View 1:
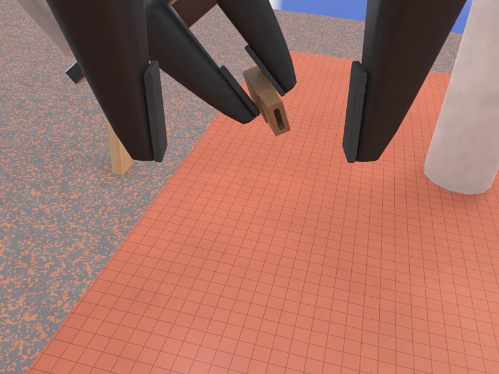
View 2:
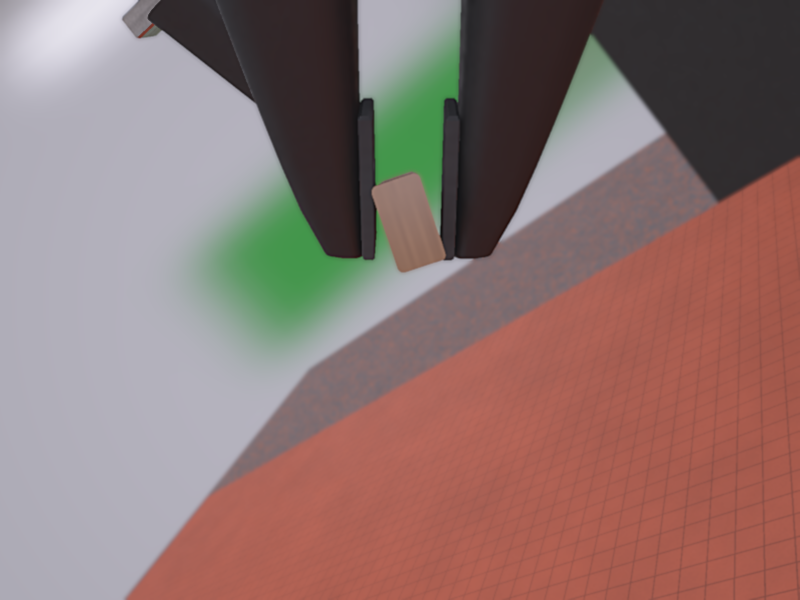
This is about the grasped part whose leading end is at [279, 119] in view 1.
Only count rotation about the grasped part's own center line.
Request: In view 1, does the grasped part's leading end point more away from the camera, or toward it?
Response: toward

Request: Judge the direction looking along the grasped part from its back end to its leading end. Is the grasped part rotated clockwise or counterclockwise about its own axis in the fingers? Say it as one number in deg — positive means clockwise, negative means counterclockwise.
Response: -19

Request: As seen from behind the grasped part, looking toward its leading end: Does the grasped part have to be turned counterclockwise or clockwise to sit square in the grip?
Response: clockwise

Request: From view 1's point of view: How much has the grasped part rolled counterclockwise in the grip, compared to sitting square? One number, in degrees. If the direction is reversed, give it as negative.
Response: -19

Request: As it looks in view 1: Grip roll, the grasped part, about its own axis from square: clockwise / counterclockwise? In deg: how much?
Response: clockwise, 19°
